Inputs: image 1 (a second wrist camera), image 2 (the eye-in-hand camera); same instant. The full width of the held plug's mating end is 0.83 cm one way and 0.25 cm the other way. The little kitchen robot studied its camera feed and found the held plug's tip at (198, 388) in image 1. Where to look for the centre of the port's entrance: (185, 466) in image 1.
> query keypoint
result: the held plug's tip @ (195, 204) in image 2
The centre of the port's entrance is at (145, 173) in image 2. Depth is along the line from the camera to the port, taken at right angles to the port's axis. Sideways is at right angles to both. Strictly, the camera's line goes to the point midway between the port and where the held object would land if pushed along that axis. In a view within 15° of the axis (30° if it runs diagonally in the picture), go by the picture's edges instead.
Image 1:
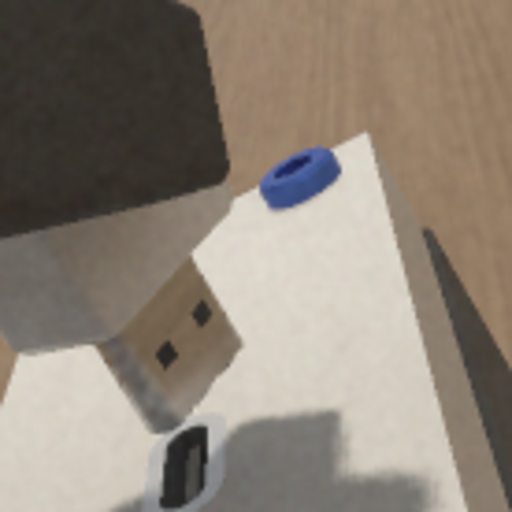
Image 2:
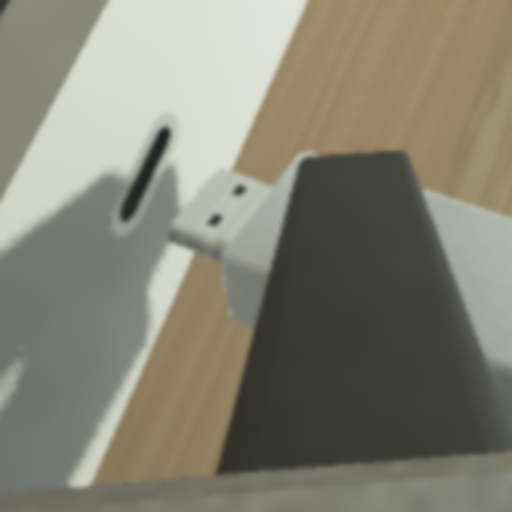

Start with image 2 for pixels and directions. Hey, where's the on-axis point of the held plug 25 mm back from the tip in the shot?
(468, 305)
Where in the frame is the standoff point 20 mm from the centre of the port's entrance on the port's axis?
(355, 249)
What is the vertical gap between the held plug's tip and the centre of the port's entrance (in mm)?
4 mm
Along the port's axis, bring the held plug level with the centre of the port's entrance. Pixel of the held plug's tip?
(158, 190)
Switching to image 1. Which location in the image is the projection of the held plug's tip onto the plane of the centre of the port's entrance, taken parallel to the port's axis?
(235, 449)
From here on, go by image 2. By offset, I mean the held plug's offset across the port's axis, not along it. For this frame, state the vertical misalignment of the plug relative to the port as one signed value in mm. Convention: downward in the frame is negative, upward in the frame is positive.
-1 mm
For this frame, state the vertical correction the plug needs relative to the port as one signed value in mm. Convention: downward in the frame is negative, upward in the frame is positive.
+1 mm
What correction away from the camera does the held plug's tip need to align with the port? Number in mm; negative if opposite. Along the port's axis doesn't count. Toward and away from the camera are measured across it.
-3
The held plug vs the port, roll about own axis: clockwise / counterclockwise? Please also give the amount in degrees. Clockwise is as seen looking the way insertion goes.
Clockwise, 32°
